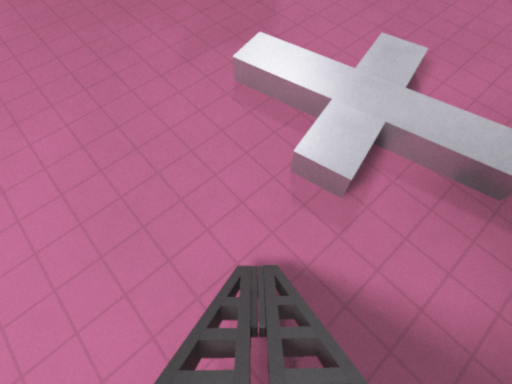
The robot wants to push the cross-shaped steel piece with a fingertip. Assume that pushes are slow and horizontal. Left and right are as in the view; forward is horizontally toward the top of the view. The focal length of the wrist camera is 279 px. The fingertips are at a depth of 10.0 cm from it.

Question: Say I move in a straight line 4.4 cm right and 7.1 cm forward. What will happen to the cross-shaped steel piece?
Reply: It slides along with almost no turn.

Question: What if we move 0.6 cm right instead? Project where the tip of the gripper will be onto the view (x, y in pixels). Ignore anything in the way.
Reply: [274, 270]

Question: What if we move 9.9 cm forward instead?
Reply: [256, 82]
